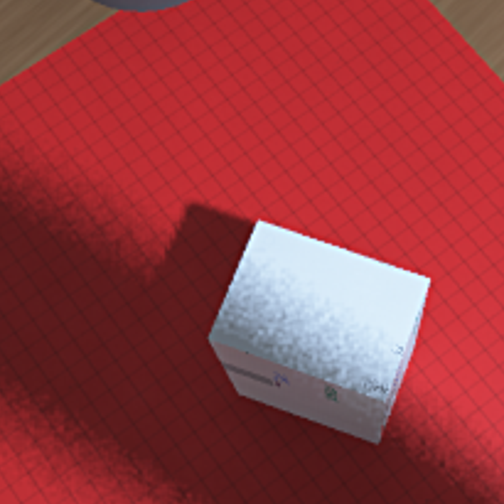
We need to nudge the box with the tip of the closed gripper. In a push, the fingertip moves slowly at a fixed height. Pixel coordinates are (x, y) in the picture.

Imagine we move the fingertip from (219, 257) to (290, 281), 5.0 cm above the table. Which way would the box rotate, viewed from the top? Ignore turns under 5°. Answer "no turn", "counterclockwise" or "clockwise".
clockwise
